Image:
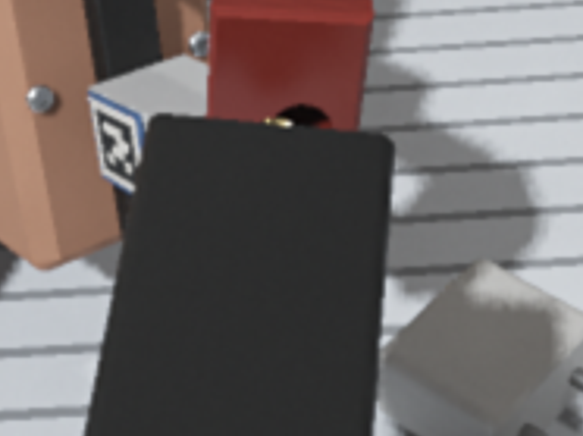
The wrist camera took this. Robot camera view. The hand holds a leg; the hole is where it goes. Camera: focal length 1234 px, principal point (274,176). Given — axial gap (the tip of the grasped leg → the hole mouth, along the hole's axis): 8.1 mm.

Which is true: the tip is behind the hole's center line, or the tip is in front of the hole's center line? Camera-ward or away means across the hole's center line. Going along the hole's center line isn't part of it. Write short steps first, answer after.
Tip at (275,142), hole at (301,129)
Gap along the axis ≈ 8.1 mm
Pushed straight in, it lands at (274,108)
Its miss has a component of 22.1 px toward the viewer
Scale that way ≈ 5.77 px/mm
Offset = 22.1 / 5.77 = 3.8 mm
Answer: in front
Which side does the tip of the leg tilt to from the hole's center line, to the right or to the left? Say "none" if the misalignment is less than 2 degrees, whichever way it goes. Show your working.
Tip at (275,142)
50 mm back along its center line: (241,388)
If it were straight, that would be at (278,427)
The difference has a component of 35.0 px to the left
At about 9.74 px/mm, that's 35.0 / 9.74 = 3.6 mm
Its tail end leans asin(3.6 / 50) = 4° that way, so its tip points to the right
Answer: right
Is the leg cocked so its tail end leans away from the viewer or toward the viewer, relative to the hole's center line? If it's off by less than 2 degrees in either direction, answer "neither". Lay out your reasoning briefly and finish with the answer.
If it were straight, the leg would be seen about 36° from end-on
It's seen about 30° from end-on
Its tail end leans 36 - 30 = 6° toward the viewer, so its tip points away from the viewer
Answer: toward
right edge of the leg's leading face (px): (303,142)
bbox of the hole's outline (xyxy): [270, 104, 332, 154]
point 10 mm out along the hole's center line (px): (303,172)
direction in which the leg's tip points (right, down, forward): [0.07, -0.52, 0.85]
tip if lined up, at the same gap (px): (303,164)
